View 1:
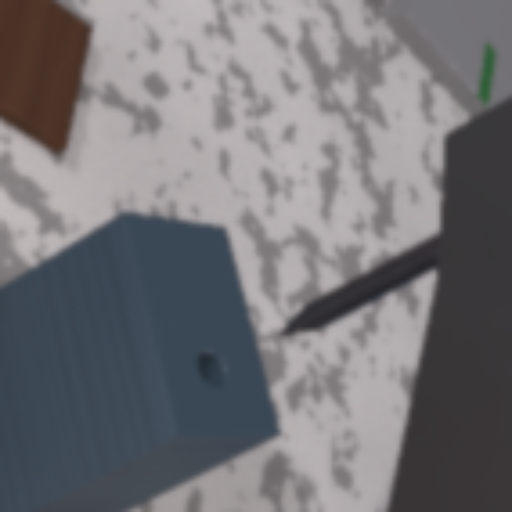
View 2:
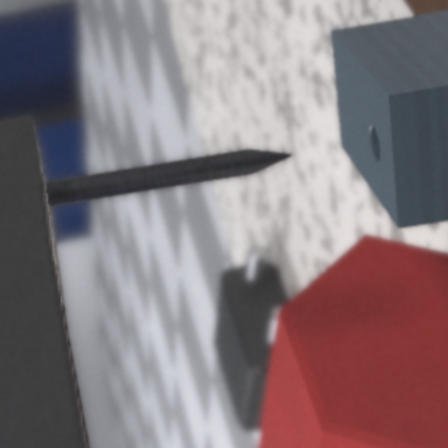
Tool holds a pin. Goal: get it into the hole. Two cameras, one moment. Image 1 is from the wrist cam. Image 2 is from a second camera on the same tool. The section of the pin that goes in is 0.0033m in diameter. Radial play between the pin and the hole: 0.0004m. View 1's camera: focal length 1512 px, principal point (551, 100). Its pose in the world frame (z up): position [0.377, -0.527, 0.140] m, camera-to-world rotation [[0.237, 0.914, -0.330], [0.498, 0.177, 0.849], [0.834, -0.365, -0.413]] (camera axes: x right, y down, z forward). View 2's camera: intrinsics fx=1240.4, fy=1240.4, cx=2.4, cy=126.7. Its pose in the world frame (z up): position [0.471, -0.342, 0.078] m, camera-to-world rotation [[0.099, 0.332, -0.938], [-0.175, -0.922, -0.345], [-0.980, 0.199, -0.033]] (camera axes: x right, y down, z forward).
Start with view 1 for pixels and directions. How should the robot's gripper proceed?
It's lined up and straight, so slide it straight in.
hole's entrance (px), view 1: (212, 368)
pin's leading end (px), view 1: (280, 334)
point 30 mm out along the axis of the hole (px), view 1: (427, 253)
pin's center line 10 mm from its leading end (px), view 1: (351, 296)
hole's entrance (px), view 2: (374, 143)
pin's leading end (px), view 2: (292, 154)
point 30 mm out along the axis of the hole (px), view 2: (120, 184)
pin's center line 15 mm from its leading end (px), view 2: (164, 175)
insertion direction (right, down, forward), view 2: [0.98, -0.16, -0.06]
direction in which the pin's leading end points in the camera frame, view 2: [0.98, -0.16, -0.06]
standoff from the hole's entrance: 9.6 mm
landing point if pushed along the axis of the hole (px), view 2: (374, 141)
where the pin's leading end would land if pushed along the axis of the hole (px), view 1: (214, 370)
